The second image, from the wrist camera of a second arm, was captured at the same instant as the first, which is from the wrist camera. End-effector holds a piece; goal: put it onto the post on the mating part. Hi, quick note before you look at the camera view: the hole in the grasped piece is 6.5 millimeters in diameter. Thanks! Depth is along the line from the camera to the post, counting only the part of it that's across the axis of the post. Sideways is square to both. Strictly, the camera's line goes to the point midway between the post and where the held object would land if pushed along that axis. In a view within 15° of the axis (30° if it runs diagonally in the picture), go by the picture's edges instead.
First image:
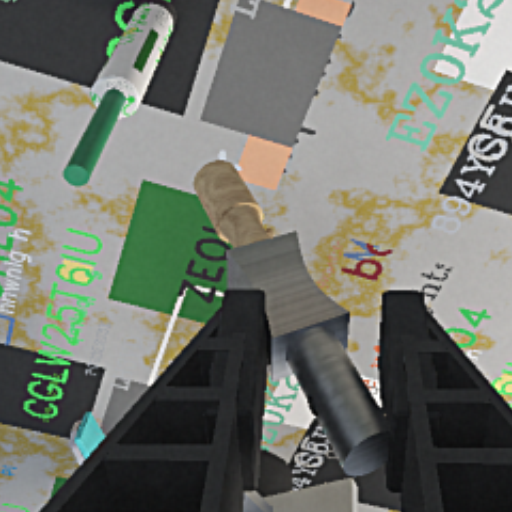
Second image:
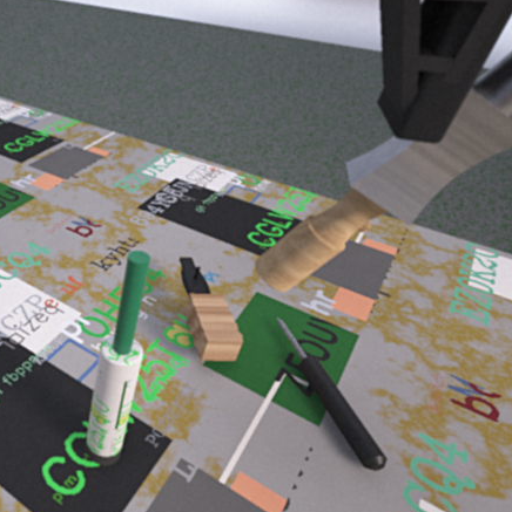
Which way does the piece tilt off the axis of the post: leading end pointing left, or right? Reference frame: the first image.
left
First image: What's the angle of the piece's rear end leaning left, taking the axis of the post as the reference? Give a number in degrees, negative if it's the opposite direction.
-24.3
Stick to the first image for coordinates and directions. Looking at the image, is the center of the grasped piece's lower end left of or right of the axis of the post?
right
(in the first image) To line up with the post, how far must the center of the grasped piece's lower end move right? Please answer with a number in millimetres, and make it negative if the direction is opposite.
-30.4
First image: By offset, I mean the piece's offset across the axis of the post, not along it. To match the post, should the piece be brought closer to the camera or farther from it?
Farther
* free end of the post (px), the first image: [76, 175]
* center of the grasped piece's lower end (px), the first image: [215, 178]
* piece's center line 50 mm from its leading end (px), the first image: [302, 333]
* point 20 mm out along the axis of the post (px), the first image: [48, 231]
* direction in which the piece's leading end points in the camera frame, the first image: [-0.43, -0.48, 0.76]
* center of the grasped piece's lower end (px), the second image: [271, 275]
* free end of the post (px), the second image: [139, 256]
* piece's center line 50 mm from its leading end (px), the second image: [473, 117]
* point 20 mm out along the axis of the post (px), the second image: [151, 193]
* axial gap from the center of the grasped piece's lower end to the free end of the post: 2.4 mm
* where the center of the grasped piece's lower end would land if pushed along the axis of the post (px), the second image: [268, 282]
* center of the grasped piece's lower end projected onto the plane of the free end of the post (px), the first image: [216, 172]
